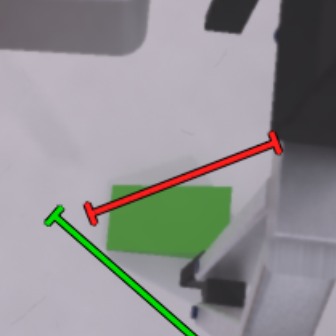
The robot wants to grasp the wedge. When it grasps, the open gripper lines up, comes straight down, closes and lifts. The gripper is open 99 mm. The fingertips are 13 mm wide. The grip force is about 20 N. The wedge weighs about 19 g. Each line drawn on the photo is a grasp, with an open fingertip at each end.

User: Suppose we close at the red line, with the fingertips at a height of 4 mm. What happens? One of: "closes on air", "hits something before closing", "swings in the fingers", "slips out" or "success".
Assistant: slips out
